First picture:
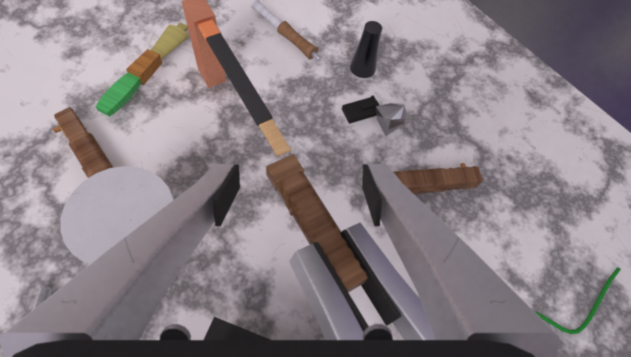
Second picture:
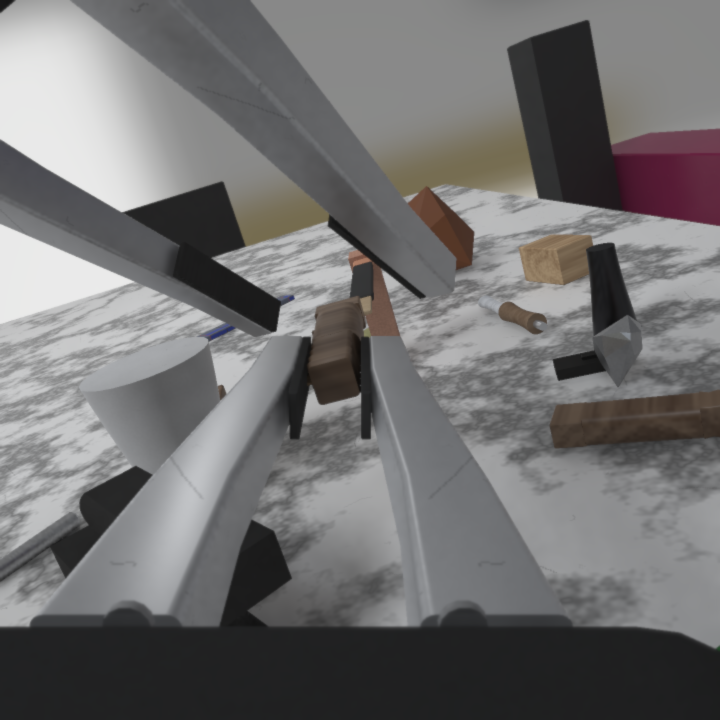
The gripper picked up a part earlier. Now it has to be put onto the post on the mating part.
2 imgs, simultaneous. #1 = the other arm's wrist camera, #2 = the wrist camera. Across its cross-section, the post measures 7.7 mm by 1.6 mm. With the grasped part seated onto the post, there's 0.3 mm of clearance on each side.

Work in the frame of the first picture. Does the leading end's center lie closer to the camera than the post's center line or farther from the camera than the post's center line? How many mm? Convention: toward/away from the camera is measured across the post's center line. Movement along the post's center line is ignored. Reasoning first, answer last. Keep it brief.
The first picture: leading end at (279, 164), post at (284, 153)
The second picture: leading end at (341, 313), post at (360, 314)
Let g be the gap along the axis, d the offset away from the first picture's camera, and s the offset to the right in the first picture
s ≈ -4.6 mm
In the first picture it looks 3.2 mm out along the axis: 0.9 g + 0.44 d + 0.01 s = 3.2
In the second picture it looks 0.0 mm out along the axis: 0.26 g + 0.8 d - 0.54 s = 0.0
Solving: g = 6.1 mm, d = -5.1 mm
Final answer: 5.1 mm closer
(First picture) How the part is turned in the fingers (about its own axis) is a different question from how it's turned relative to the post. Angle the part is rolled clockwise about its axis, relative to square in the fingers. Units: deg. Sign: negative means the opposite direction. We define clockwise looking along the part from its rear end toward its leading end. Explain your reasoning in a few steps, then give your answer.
Across its leading end, its midline runs from (265, 170) to (293, 157)
Square in the fingers, that would run from (266, 168) to (292, 160)
So it's rolled about 15° counterclockwise
Final answer: -15
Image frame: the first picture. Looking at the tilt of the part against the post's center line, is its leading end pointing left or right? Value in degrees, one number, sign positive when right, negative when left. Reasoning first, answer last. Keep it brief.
Leading end at (279, 164)
50 mm back along its center line: (334, 252)
If it were straight, that would be at (333, 253)
The difference has a component of 1.7 px right
At about 2.3 px/mm, that's 1.7 / 2.3 = 0.7 mm
Its rear end leans asin(0.7 / 50) = 1° that way, so its leading end points left
Final answer: -1
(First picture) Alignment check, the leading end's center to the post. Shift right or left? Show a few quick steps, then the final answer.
Leading end at (279, 164), post at (284, 153)
Gap along the axis ≈ 6.0 mm
Pushed straight on, it lands at (273, 154)
Its miss has a component of 9.4 px left
Scale that way ≈ 2.05 px/mm
Offset = 9.4 / 2.05 = 4.6 mm
Final answer: Right
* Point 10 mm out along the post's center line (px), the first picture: (294, 169)
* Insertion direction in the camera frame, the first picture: [-0.49, -0.79, 0.36]
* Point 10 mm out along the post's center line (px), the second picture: (360, 322)
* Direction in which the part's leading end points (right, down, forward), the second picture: [0.00, -0.31, 0.95]
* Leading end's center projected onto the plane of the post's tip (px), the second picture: (341, 309)
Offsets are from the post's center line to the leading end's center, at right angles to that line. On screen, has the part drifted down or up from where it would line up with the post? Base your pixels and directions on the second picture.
Up
